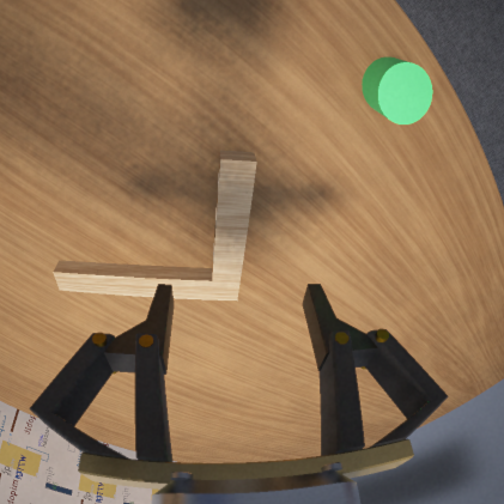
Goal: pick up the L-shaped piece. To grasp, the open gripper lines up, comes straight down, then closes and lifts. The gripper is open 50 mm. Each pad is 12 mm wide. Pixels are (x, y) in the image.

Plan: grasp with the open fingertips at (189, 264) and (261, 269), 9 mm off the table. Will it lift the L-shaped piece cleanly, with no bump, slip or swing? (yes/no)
yes
